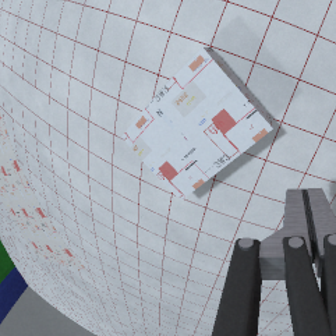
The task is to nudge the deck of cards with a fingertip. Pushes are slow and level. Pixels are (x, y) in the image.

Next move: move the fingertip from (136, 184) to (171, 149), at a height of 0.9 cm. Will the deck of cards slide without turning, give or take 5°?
Yes.
